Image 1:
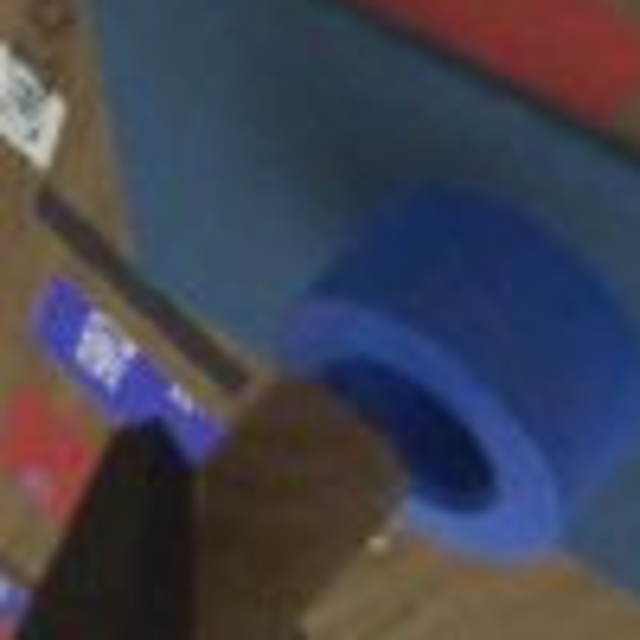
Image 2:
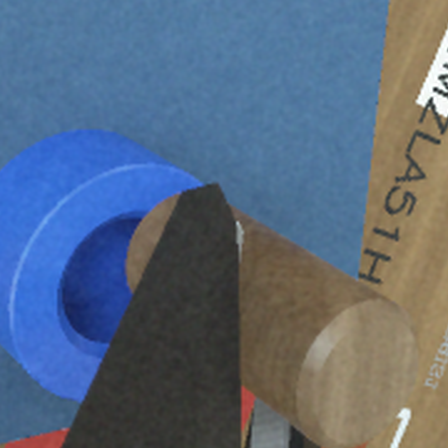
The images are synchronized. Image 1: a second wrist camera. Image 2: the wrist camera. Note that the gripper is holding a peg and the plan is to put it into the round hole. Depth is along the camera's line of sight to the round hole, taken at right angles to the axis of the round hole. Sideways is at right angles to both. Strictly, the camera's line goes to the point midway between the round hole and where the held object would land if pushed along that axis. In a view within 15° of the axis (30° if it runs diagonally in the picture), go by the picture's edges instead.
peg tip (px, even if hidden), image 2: [177, 249]
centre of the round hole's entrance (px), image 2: [127, 284]

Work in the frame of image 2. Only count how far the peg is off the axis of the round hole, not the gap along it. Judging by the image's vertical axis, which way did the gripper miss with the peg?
Up

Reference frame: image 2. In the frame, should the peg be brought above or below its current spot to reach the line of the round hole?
Below
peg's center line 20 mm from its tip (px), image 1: [210, 581]
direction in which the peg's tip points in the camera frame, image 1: [0.63, -0.60, 0.48]

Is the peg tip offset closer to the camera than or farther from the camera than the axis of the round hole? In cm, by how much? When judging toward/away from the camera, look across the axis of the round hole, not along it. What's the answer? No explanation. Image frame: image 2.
farther, 0.24 cm

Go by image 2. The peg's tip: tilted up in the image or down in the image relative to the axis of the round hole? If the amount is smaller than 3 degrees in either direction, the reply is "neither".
neither
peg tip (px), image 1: [345, 434]
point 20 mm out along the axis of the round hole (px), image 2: [207, 348]
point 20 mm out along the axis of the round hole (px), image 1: [271, 589]
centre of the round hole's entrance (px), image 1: [408, 437]
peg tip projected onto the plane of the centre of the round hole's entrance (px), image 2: [173, 246]
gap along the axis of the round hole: 0.11 cm
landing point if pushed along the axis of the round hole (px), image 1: [352, 426]

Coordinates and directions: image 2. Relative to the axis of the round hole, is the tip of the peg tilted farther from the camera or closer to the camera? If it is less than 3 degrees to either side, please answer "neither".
neither
